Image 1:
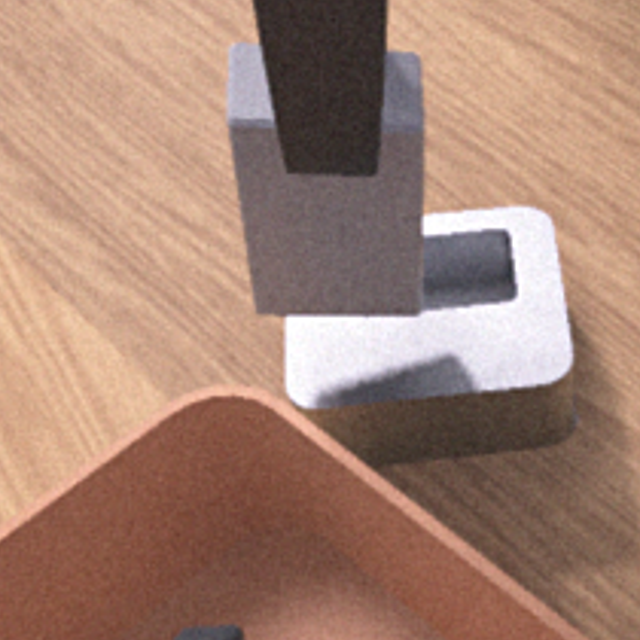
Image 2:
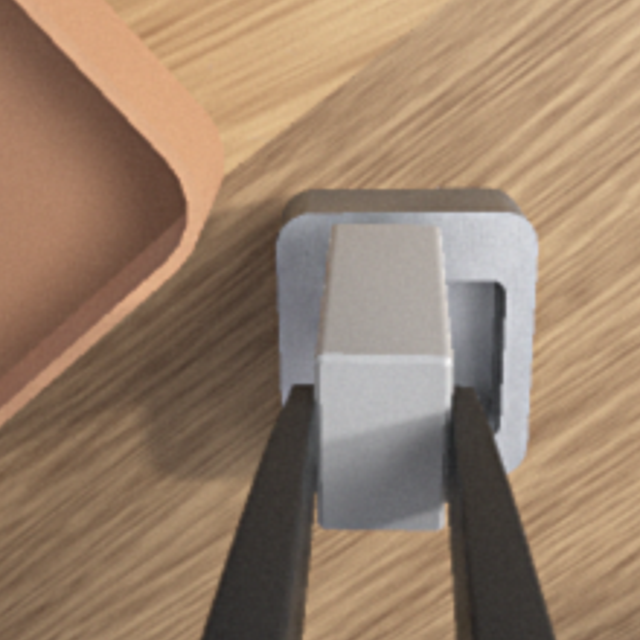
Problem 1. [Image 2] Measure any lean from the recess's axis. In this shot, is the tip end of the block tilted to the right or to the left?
It's tilted to the right.

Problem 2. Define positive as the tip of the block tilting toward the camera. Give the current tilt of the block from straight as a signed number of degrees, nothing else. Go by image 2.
8.1

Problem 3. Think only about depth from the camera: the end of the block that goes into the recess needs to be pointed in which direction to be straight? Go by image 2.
Away from the camera

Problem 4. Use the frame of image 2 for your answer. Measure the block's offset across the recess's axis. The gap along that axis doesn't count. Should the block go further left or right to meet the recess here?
right

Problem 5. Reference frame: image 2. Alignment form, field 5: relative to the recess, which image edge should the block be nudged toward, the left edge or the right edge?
Right edge

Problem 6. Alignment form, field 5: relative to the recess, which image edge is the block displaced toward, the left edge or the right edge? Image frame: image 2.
Left edge

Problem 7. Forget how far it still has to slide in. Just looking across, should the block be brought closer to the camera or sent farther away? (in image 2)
farther away

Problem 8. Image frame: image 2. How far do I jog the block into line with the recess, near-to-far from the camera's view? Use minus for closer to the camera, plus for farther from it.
+22 mm

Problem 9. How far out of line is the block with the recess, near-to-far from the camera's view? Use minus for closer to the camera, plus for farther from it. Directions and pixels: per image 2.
-22 mm
